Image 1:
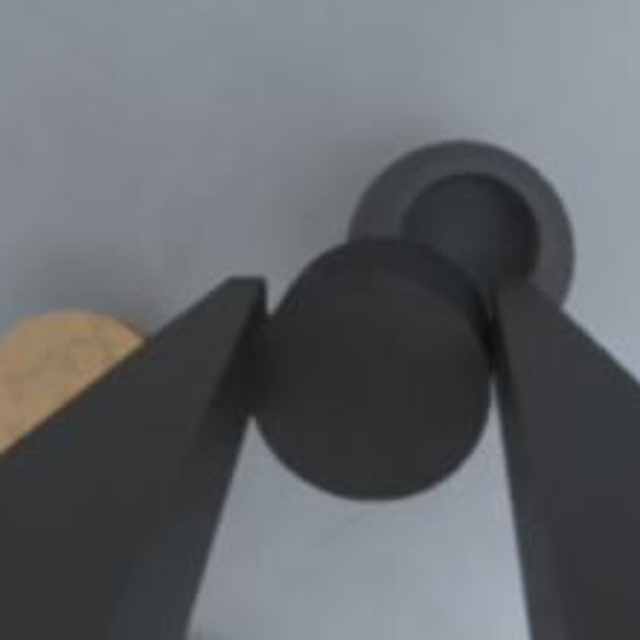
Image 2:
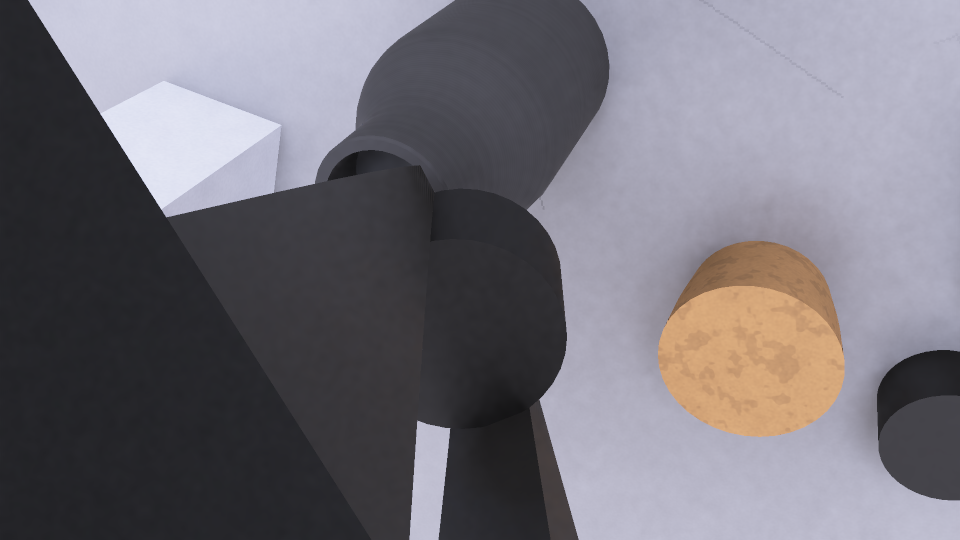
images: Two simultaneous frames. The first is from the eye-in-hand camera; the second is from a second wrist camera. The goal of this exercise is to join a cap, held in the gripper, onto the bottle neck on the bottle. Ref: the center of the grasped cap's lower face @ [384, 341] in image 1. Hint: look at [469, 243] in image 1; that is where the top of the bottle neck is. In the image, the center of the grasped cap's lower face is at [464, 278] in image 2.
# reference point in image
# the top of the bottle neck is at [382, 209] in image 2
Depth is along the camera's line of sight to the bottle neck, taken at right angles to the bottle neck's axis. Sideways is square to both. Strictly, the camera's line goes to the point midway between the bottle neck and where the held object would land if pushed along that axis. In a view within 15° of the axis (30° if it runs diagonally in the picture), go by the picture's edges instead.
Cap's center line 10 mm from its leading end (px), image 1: [375, 369]
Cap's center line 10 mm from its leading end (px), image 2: [460, 312]
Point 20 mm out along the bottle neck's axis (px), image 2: [319, 273]
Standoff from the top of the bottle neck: 9 mm
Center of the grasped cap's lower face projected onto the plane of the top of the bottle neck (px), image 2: [485, 248]
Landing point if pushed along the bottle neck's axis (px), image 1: [386, 339]
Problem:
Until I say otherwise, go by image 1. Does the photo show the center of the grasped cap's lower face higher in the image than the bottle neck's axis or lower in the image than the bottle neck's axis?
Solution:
Lower
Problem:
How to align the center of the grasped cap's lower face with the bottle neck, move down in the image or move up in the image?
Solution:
Up
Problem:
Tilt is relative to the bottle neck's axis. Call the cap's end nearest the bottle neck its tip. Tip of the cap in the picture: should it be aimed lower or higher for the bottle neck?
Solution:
lower
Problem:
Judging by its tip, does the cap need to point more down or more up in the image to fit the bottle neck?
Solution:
down
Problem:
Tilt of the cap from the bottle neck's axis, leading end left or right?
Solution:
Right
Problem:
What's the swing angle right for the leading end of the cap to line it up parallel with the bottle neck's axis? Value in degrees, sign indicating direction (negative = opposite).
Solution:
-4
